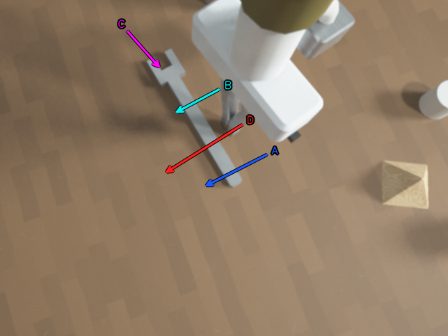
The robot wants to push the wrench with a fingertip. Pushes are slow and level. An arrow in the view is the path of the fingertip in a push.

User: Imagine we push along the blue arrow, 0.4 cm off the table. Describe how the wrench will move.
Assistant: It slides, and turns clockwise by about 20° (seen from above).
